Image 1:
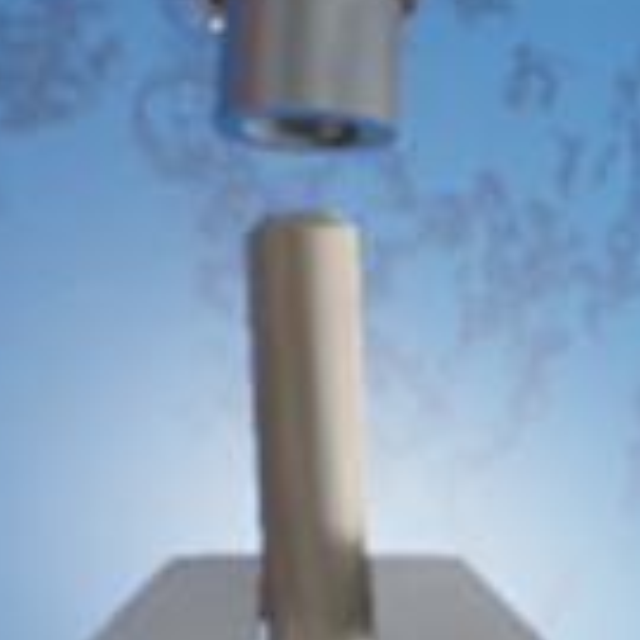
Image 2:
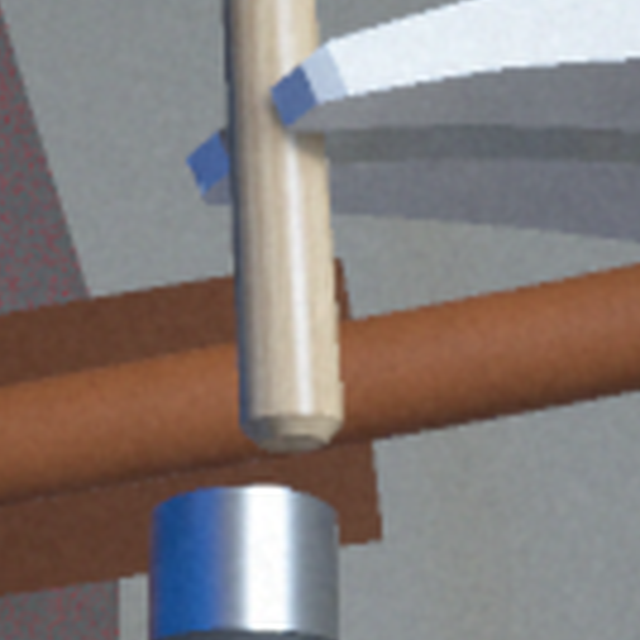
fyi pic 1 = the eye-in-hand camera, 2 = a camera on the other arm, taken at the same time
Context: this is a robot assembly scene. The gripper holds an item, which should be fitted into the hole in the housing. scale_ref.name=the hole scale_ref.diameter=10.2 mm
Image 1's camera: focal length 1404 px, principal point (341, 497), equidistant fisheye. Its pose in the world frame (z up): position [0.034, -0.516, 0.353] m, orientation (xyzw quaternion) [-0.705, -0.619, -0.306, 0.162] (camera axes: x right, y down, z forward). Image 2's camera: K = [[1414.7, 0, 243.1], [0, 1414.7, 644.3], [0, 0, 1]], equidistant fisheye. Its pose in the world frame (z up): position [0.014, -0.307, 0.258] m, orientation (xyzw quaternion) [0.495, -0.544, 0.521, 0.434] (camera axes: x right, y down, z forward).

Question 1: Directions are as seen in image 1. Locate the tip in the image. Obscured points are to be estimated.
(298, 212)

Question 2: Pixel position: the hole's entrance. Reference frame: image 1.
(305, 132)

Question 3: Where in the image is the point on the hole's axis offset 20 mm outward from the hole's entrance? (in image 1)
(293, 343)

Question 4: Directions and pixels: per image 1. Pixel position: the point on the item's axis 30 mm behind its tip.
(313, 549)

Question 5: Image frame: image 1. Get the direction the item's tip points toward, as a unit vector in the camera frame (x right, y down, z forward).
[-0.04, -0.99, -0.12]

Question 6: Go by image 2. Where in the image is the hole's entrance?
(243, 520)

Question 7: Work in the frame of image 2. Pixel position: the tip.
(292, 443)

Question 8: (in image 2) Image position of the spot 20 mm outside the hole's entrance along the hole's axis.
(243, 326)

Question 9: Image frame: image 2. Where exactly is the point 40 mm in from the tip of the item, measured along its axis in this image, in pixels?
(272, 76)

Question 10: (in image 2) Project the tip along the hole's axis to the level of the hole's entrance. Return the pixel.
(293, 531)

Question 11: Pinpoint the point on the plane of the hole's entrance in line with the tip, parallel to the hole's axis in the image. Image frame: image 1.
(304, 116)

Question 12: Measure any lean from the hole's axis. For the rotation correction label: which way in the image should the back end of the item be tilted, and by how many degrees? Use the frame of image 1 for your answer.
Left, 6°

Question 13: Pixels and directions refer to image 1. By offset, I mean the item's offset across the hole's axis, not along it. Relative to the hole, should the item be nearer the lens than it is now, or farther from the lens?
Farther

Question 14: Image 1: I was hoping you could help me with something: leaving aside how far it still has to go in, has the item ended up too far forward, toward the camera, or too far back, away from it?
forward

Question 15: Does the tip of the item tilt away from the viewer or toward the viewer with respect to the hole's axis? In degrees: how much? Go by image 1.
Toward, 6 degrees

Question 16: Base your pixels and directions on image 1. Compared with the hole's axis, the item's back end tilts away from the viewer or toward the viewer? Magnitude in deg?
Away, 6 degrees

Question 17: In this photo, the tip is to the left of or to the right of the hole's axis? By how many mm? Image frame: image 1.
0 mm
